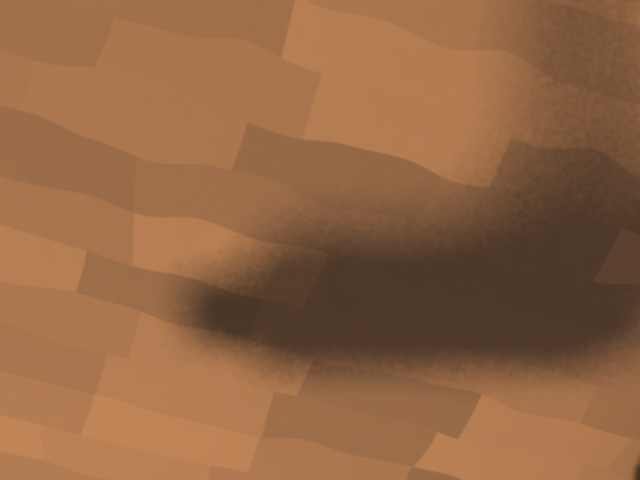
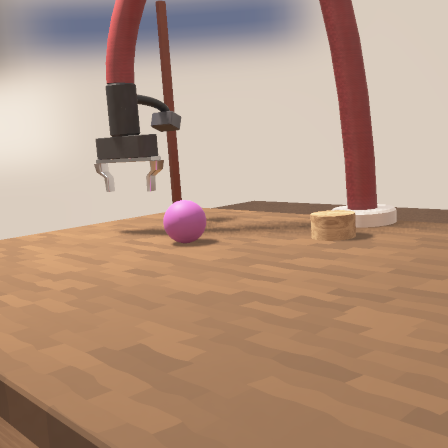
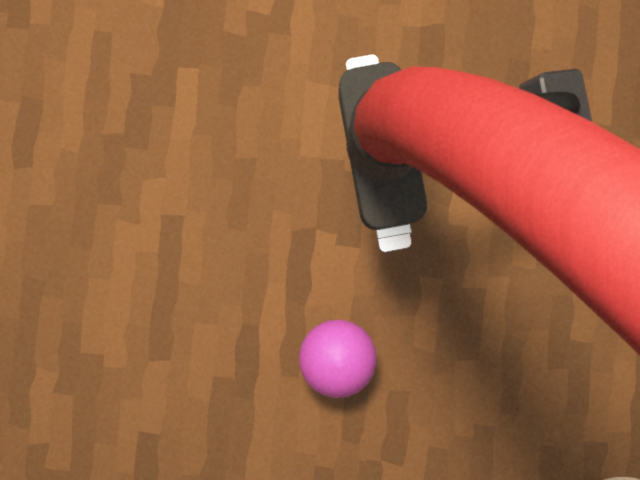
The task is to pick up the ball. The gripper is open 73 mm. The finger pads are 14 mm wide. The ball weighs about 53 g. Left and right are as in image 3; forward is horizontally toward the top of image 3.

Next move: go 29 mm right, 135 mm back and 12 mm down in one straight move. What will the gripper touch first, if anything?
Nothing
